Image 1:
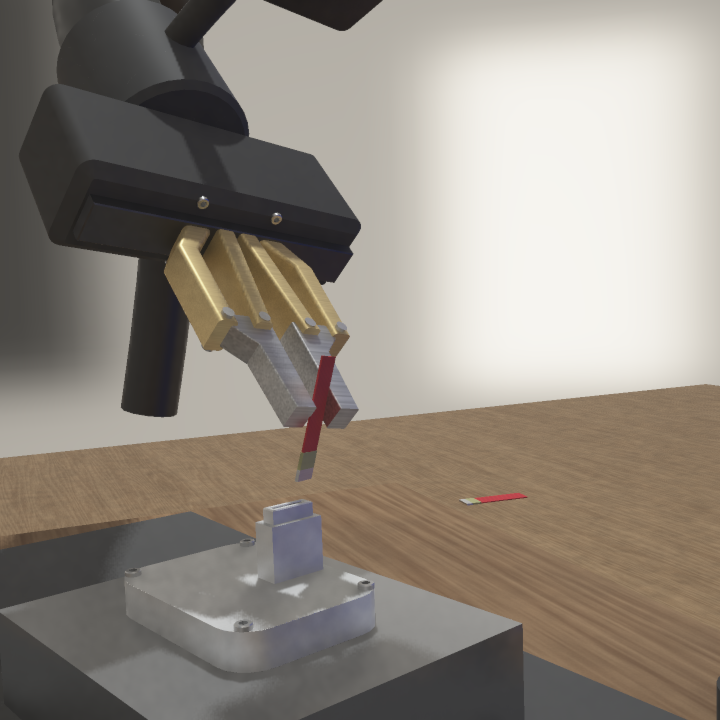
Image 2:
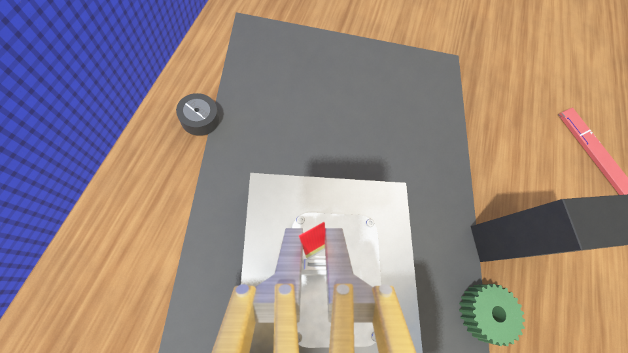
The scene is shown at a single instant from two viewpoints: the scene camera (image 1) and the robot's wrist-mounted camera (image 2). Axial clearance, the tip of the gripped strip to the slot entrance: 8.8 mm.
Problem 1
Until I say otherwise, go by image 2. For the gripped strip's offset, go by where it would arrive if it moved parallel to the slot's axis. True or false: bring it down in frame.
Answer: True
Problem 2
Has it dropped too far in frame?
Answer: No
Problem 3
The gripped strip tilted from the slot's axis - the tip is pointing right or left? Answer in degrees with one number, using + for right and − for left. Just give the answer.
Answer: 12
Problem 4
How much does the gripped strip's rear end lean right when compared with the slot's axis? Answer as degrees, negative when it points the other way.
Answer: -12
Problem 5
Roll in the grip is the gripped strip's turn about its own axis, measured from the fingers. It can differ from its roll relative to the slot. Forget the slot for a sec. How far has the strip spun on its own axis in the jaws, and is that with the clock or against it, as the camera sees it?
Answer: 29 degrees against the clock
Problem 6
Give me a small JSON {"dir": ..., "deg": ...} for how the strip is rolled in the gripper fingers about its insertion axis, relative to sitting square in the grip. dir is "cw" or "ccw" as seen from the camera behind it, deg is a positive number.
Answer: {"dir": "ccw", "deg": 29}
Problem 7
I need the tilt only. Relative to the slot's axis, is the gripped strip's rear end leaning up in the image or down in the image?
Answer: up
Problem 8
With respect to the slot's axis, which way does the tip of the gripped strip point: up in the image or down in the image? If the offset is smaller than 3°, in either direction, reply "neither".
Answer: down
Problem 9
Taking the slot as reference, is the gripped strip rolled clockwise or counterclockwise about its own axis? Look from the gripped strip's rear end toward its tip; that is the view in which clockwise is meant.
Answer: counterclockwise
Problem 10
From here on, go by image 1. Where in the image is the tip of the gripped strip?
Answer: [303, 479]
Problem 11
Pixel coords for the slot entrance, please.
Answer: [287, 504]
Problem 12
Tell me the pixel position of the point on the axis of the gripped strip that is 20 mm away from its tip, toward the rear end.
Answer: [315, 422]
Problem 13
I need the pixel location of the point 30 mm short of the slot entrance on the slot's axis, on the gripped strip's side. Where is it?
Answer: [284, 417]
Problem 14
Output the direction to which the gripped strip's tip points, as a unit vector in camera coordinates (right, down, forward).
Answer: [-0.20, 0.98, 0.05]
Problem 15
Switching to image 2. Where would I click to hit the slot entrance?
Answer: [319, 264]
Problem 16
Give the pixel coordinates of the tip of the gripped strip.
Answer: [316, 253]
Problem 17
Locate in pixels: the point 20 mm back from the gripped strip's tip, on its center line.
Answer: [314, 243]
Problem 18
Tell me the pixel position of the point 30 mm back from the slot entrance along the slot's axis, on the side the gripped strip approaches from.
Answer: [330, 259]
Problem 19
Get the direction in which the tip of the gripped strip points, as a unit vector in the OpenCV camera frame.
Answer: [0.05, 0.45, 0.89]
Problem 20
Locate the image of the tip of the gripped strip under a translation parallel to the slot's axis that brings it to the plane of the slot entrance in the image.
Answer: [313, 254]
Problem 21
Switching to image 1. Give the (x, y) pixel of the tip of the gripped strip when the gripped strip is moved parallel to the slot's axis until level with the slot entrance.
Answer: [304, 505]
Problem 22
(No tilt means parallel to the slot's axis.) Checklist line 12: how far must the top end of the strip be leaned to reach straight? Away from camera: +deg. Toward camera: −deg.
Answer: -2°
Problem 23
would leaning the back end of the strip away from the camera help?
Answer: no
